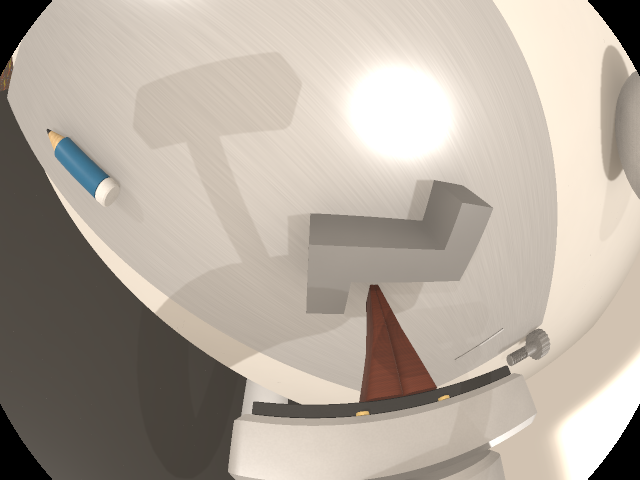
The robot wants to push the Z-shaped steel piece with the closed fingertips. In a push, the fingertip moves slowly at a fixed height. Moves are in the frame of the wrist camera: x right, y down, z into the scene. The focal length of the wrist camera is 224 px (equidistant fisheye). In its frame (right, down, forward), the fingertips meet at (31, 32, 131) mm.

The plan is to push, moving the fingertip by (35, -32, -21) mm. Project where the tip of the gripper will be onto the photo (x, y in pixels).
(440, 239)

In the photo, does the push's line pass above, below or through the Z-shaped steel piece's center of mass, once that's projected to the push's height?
Below it

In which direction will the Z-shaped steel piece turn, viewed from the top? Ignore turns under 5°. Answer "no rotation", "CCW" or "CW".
CCW

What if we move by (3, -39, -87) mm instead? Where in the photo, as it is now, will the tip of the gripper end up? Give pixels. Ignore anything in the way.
(466, 208)

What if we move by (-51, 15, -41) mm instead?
(276, 346)
